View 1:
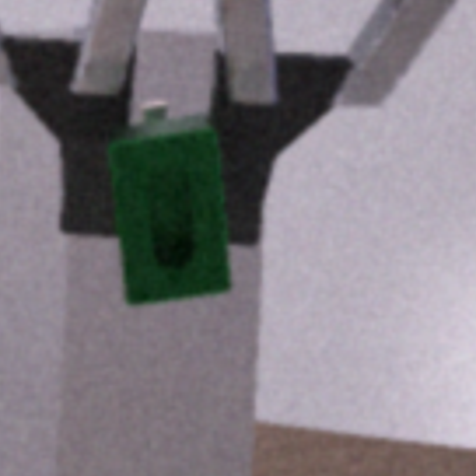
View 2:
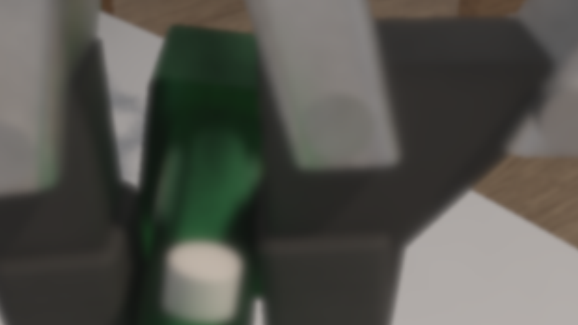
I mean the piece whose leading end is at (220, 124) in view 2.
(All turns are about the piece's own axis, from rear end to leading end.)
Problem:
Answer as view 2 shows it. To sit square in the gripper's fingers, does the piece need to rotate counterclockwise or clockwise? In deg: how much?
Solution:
counterclockwise, 12°
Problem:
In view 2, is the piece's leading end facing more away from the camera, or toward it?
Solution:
away
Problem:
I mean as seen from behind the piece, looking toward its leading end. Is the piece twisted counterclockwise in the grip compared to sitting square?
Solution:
no
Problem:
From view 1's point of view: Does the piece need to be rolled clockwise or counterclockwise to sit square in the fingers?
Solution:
clockwise
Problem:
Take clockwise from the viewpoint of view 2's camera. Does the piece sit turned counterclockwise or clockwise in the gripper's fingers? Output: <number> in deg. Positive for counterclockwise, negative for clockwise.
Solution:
-12
